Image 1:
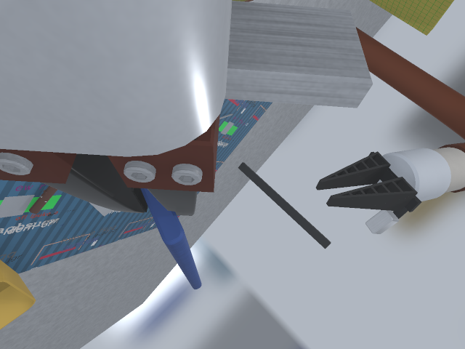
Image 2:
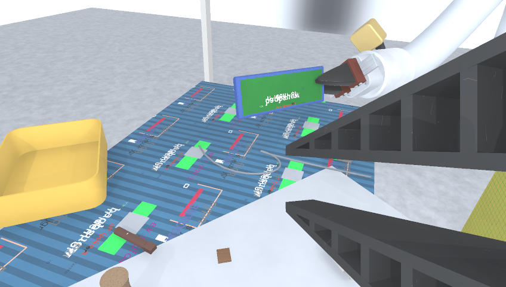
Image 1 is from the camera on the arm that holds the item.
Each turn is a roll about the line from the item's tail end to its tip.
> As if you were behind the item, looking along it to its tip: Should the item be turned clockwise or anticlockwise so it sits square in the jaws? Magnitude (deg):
clockwise, 31 degrees
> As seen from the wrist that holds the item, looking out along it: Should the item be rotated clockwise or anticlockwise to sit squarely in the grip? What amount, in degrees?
clockwise, 31 degrees
